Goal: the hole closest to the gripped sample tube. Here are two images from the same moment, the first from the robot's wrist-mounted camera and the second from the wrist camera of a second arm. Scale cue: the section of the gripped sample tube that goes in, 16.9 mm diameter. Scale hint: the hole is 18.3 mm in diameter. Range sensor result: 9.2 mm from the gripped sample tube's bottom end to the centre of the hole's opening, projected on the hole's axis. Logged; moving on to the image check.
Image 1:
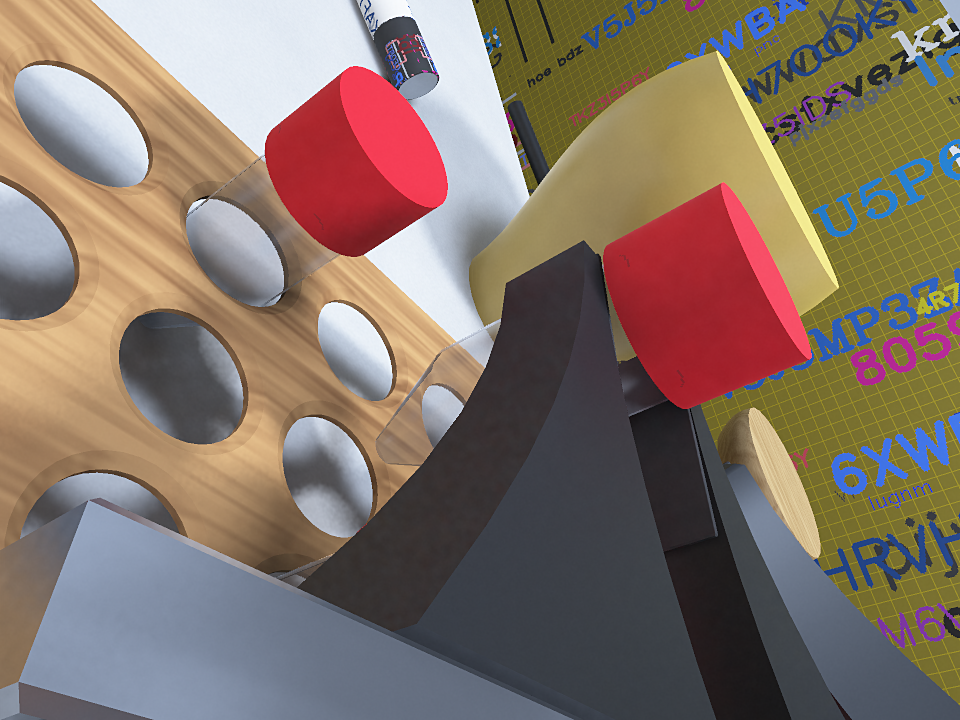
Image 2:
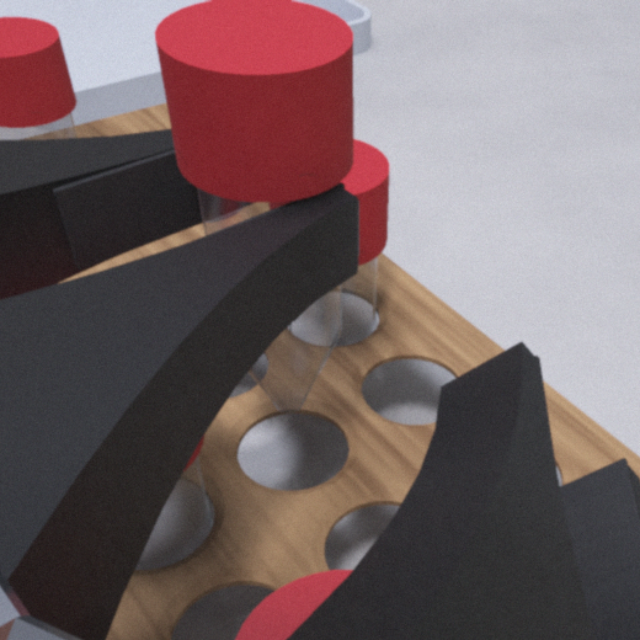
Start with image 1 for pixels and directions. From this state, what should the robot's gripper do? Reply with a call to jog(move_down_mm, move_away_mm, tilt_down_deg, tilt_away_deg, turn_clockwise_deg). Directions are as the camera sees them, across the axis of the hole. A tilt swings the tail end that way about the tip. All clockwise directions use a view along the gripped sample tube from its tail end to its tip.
jog(-0.1, 0.1, 0, 0, 0)
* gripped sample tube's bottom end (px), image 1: (386, 449)
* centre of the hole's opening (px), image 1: (338, 471)
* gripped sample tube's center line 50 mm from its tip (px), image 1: (735, 284)
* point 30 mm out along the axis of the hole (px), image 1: (510, 389)
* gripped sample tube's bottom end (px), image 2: (289, 403)
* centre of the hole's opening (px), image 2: (293, 443)
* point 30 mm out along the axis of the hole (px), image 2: (280, 291)
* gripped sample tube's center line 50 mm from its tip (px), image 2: (258, 67)
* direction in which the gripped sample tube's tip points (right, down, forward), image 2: [-0.06, 0.66, 0.75]
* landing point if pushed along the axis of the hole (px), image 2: (292, 444)
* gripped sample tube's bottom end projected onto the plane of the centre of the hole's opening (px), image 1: (338, 472)
